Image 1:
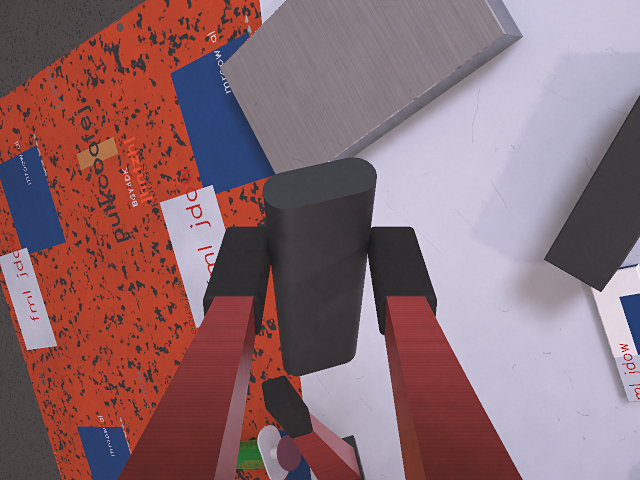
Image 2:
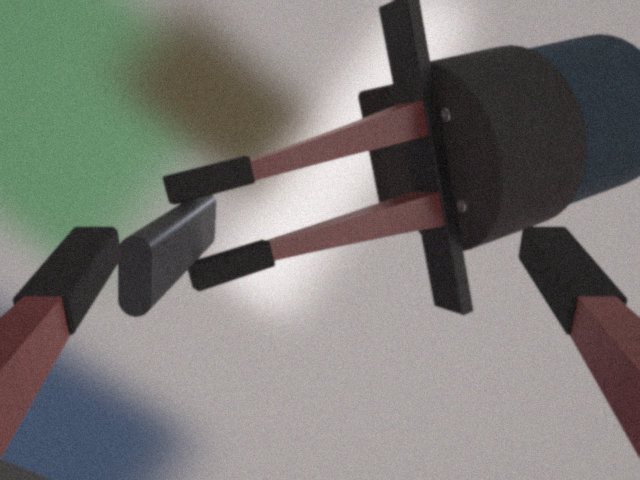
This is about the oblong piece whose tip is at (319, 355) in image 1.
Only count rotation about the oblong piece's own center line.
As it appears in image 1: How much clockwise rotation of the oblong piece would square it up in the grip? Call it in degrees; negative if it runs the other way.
16.7

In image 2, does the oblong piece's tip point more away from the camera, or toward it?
Toward

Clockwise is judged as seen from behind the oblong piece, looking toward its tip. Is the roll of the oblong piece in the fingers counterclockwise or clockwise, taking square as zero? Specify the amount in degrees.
Counterclockwise, 16.7°

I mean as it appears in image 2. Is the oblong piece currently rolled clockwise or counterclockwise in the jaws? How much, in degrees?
Clockwise, 16.7°
